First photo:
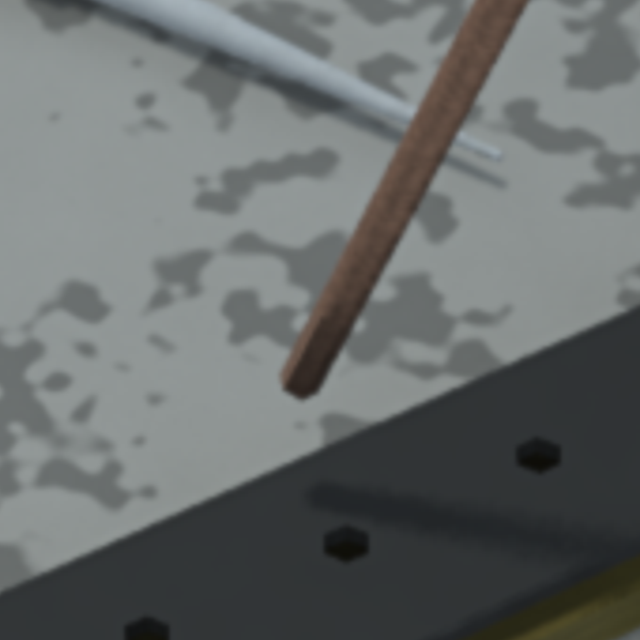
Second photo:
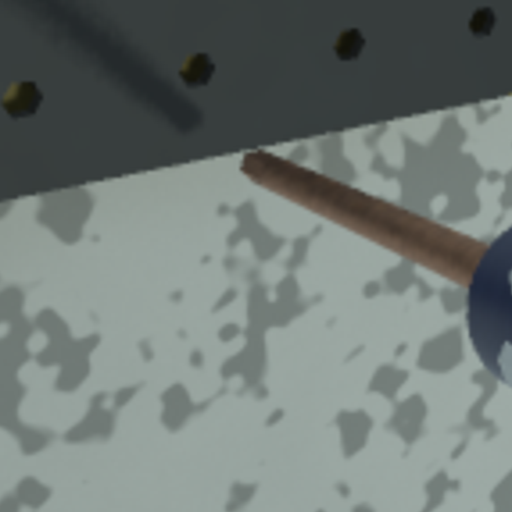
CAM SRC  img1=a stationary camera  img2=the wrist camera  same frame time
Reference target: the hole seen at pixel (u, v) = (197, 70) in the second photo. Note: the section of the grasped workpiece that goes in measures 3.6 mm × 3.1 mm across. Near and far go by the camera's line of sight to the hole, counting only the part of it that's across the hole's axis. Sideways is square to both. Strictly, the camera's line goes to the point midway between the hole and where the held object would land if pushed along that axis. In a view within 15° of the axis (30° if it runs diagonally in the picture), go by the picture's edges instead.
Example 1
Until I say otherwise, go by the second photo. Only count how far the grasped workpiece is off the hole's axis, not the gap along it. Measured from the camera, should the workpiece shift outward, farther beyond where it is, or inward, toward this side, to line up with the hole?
Inward
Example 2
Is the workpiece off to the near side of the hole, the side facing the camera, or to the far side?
far
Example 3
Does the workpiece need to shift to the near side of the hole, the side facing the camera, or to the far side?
near
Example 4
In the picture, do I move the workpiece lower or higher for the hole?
Move it higher in the picture.
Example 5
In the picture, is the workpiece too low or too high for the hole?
It's too low in the picture.
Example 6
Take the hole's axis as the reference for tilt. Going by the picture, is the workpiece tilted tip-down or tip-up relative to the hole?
tip-down
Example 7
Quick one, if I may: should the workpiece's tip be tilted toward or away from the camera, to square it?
Toward
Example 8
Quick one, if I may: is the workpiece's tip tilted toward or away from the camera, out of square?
Away
